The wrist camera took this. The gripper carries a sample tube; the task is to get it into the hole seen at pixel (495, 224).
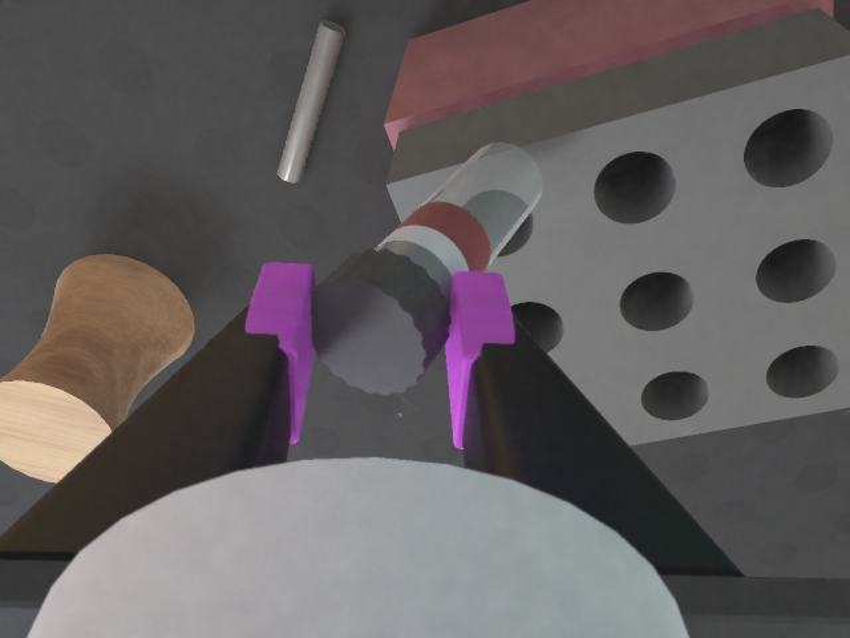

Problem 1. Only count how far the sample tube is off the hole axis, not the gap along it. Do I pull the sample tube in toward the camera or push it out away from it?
Push it out away from the camera, 20.0 mm.
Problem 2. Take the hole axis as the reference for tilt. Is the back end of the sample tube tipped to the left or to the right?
left
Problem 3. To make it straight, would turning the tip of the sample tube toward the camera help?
Yes
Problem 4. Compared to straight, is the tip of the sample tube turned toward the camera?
No
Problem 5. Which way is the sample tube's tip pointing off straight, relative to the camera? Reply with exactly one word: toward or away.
away
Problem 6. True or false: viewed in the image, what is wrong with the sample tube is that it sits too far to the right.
True
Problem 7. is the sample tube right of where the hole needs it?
yes
